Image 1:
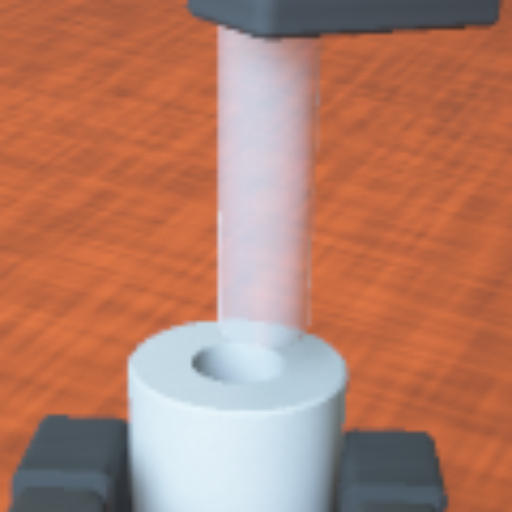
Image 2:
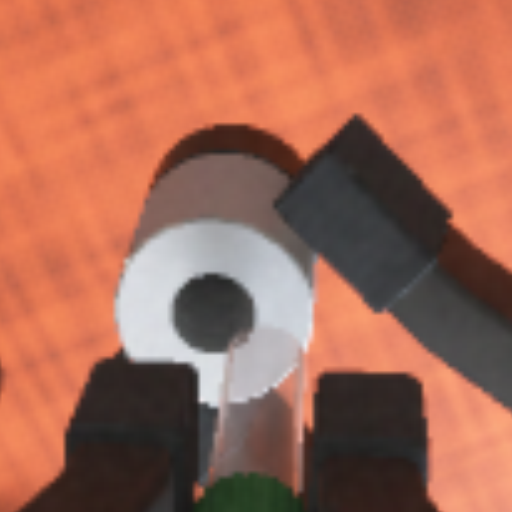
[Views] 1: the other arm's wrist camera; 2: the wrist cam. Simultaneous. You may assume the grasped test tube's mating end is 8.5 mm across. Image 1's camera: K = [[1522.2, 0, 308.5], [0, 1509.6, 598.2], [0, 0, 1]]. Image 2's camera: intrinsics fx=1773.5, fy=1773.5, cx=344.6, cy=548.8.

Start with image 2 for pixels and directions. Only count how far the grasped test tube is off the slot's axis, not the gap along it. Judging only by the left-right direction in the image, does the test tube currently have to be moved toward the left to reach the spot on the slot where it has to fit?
Yes

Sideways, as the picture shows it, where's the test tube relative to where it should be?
Too far right

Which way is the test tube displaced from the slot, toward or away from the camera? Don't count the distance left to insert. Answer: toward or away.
away

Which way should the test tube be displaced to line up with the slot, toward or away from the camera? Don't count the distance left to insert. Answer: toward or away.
toward
